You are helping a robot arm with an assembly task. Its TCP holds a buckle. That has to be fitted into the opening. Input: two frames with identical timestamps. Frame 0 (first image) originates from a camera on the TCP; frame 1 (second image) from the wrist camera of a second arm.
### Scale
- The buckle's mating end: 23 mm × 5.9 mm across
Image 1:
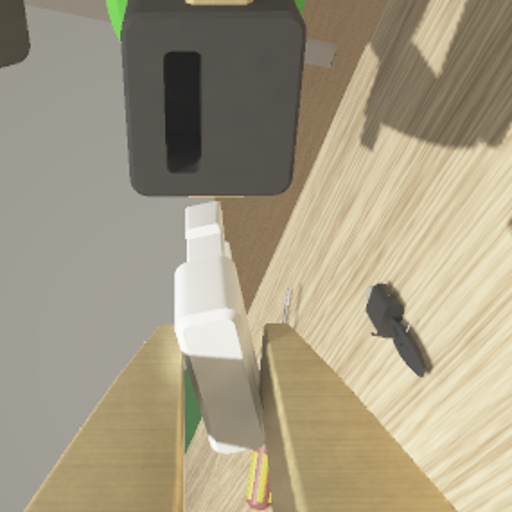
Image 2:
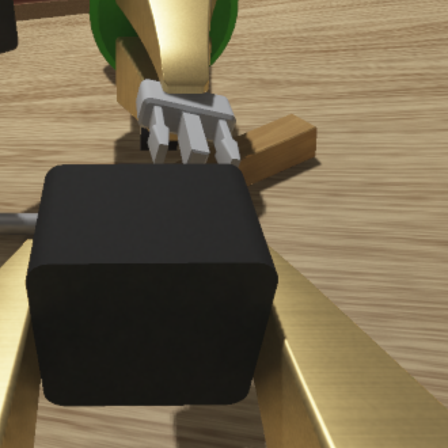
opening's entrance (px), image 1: (183, 115)
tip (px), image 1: (214, 254)
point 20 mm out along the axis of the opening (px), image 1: (183, 158)
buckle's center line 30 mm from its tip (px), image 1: (223, 362)
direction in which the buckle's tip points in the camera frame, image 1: [-0.01, -0.64, 0.77]
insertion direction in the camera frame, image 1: [-0.01, -0.64, 0.77]
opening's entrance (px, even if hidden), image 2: (144, 213)
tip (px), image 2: (197, 162)
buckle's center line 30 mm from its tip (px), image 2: (184, 110)
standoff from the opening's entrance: 29 mm
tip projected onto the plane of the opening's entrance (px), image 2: (213, 234)
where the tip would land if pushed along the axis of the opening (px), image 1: (209, 181)
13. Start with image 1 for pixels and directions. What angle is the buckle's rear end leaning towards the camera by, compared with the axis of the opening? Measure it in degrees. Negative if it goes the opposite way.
0
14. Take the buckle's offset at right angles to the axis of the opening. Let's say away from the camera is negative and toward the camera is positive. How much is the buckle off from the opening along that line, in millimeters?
-14 mm
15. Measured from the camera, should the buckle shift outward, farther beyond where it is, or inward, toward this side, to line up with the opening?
Inward
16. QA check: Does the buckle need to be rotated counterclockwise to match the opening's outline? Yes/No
No
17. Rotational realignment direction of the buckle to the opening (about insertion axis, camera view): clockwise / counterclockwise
clockwise
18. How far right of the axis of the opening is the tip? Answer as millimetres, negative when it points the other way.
5
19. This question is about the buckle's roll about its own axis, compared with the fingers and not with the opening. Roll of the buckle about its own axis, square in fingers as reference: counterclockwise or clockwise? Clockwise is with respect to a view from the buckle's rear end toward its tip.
counterclockwise
